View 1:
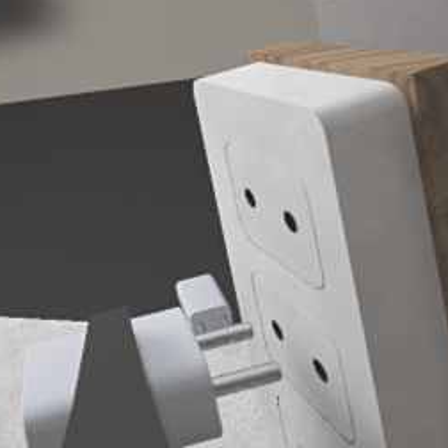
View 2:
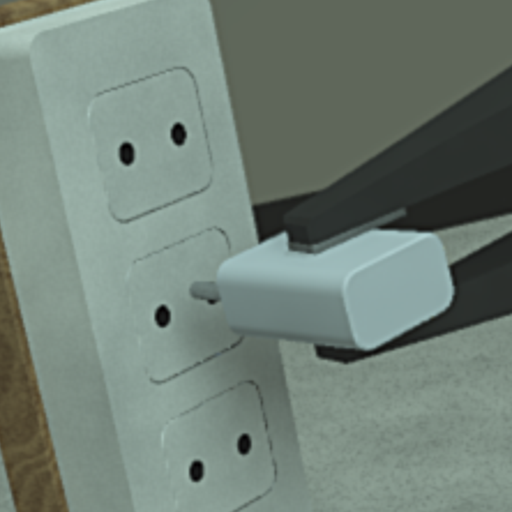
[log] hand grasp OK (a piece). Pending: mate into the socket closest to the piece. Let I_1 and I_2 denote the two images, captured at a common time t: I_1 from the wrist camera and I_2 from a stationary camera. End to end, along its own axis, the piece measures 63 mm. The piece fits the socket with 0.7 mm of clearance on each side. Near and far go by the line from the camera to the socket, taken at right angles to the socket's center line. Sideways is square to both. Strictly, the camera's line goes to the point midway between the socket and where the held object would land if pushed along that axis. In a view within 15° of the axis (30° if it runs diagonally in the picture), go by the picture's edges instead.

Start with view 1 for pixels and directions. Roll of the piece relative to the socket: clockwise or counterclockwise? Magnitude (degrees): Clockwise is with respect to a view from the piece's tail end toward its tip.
counterclockwise, 4°
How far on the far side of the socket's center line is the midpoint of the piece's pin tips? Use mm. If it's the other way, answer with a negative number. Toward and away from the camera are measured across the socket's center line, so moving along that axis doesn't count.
-6.7
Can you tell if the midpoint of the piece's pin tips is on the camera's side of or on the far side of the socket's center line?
camera's side
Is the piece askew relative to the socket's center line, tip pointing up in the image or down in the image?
down
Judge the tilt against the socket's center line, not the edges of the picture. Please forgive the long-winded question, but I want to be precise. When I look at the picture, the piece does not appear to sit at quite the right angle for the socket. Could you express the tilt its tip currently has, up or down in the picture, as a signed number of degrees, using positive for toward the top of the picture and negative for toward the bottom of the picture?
-7°
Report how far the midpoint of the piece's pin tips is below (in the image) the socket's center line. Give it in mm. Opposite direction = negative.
-3.1
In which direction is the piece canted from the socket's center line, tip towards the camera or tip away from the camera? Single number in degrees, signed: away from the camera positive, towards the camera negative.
-8
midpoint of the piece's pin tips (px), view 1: (264, 348)
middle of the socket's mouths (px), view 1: (297, 349)
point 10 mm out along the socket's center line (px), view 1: (266, 363)
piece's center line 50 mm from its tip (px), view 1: (81, 396)
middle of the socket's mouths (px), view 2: (187, 304)
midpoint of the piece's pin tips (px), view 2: (224, 275)
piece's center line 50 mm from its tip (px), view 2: (361, 287)
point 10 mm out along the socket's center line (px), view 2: (218, 305)
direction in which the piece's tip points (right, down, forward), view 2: [-0.75, -0.10, 0.66]
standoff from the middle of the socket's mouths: 11.1 mm
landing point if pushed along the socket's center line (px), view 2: (190, 275)
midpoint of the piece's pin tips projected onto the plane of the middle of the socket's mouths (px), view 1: (300, 333)
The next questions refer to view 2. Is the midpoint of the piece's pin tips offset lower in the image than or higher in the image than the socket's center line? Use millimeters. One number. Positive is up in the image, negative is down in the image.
7.3
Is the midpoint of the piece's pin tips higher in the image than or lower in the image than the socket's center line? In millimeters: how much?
higher, 7.3 mm
